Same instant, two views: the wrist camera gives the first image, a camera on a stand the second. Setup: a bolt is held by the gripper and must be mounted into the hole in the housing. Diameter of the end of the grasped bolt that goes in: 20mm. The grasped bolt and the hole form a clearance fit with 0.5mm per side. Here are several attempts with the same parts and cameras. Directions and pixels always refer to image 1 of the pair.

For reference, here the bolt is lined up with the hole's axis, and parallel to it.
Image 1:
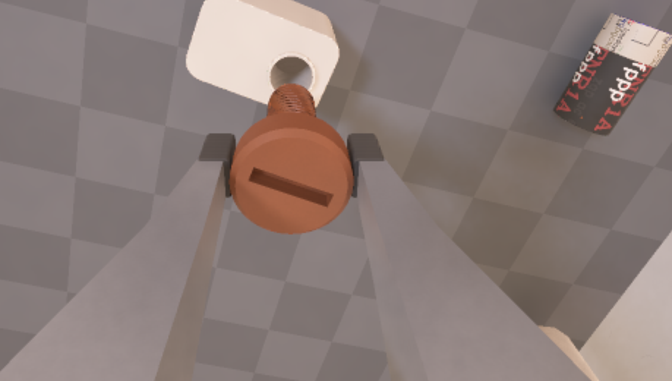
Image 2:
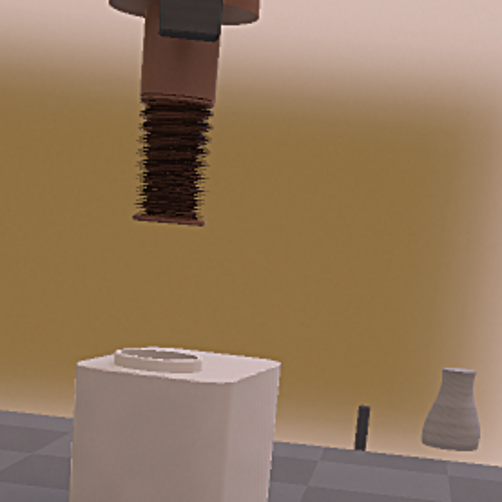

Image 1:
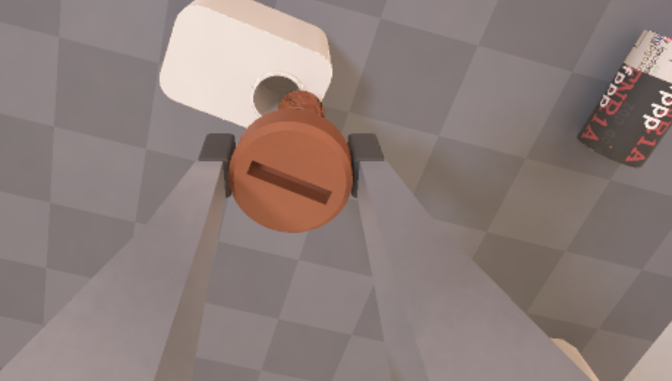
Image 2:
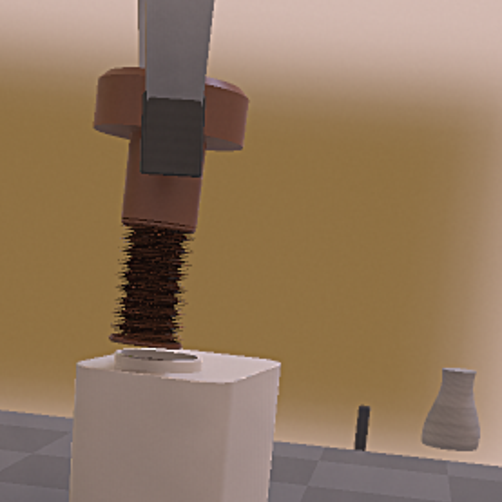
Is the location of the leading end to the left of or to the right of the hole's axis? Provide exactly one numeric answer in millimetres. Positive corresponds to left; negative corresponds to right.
-10.3
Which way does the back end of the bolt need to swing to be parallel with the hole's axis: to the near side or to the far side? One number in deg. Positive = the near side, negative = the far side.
-2

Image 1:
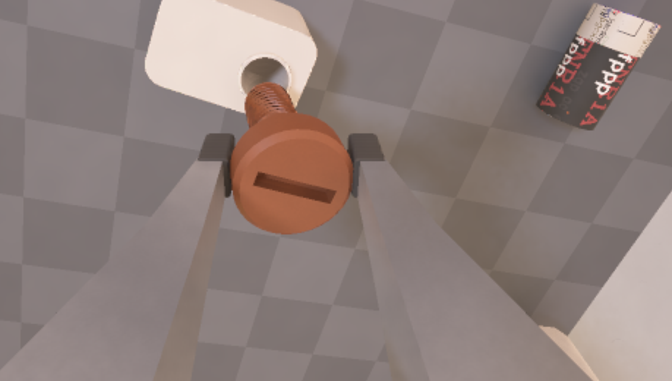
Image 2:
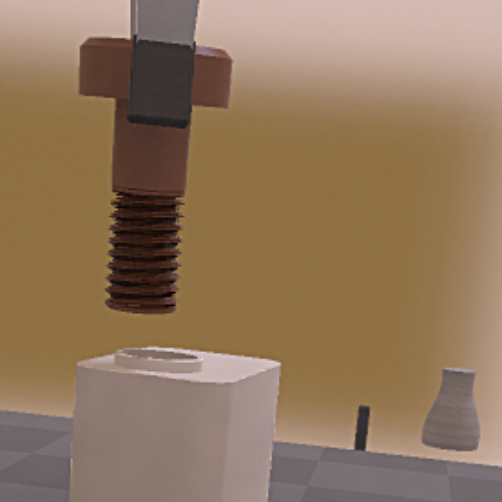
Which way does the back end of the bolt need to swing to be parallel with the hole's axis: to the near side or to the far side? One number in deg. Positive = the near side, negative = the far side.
1

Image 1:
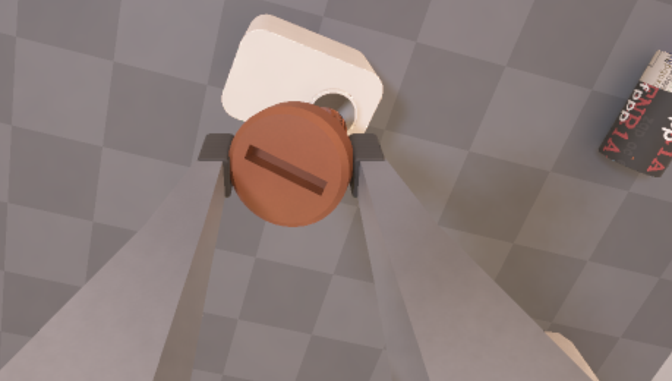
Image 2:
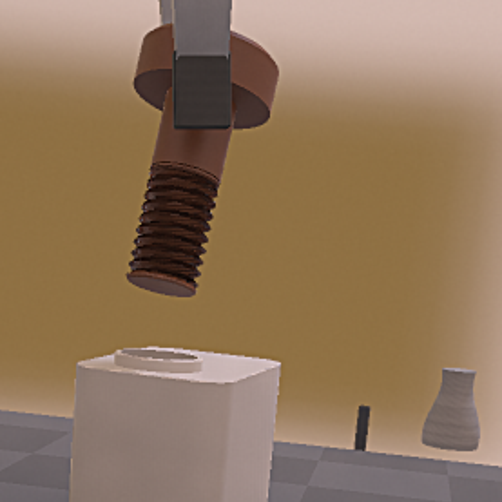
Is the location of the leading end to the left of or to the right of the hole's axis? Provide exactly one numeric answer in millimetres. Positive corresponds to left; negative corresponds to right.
4.8
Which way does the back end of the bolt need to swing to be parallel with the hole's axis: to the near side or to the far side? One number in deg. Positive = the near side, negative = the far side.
-12

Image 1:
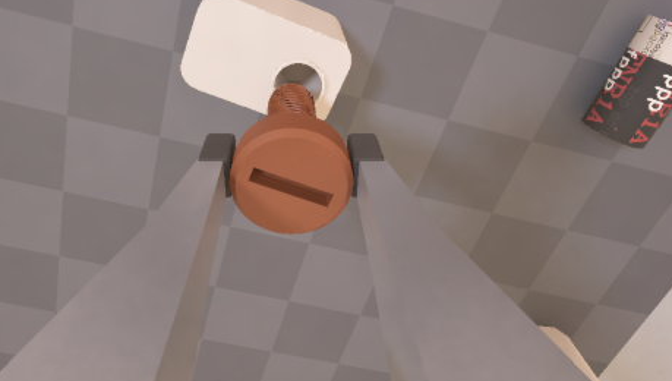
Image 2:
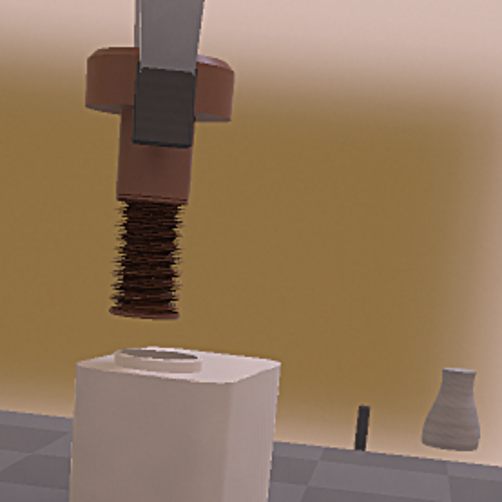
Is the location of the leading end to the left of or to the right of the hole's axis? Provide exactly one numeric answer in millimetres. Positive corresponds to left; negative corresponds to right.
3.0
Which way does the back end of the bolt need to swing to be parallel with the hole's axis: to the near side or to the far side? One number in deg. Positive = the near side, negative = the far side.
0

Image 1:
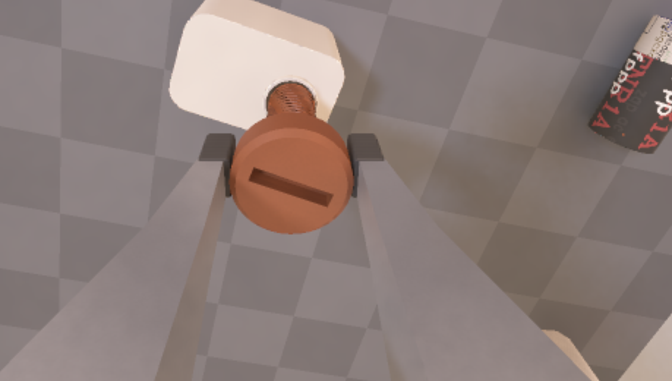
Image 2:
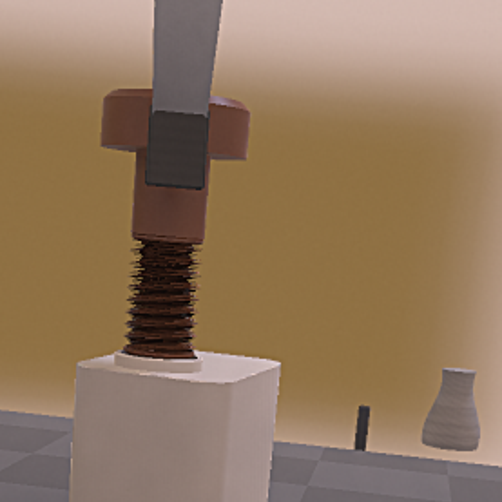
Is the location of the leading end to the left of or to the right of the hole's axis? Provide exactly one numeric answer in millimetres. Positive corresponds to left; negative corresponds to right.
-0.4
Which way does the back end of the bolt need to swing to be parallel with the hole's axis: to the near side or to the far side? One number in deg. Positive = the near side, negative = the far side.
0
